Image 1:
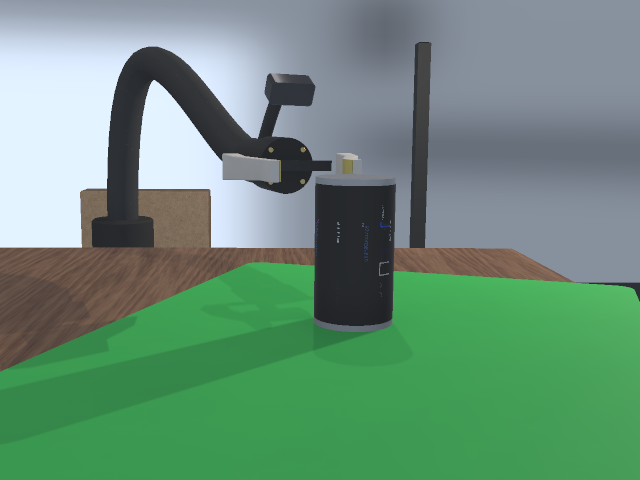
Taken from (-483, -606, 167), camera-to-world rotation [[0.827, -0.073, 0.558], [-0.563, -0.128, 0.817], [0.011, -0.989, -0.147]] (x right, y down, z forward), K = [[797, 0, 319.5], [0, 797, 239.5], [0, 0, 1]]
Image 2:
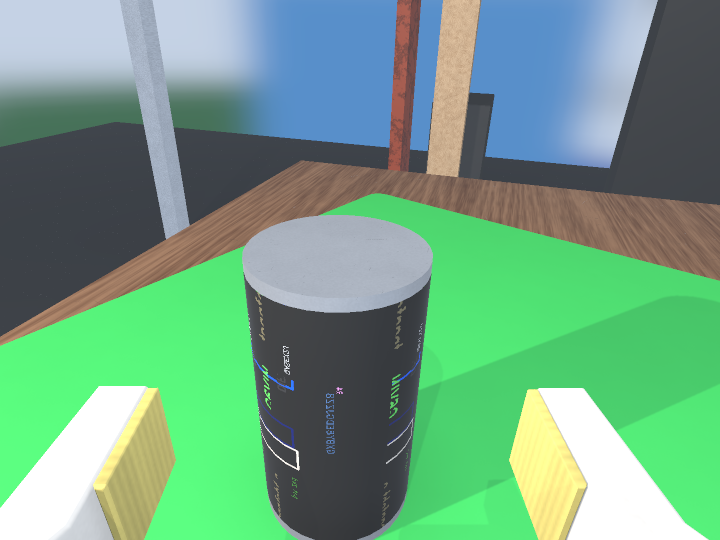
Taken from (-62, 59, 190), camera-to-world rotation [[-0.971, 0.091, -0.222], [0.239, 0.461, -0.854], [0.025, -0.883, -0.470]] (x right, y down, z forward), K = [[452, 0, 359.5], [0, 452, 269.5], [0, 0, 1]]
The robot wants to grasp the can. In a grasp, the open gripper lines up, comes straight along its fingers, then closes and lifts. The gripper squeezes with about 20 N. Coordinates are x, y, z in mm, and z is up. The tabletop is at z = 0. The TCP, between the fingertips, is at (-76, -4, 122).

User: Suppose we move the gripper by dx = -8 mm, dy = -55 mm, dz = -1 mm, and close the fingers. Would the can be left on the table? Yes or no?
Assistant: Yes

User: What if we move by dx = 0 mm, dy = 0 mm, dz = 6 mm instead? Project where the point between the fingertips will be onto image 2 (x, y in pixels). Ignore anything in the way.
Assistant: (345, 401)

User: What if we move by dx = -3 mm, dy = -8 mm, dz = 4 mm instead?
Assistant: (351, 381)
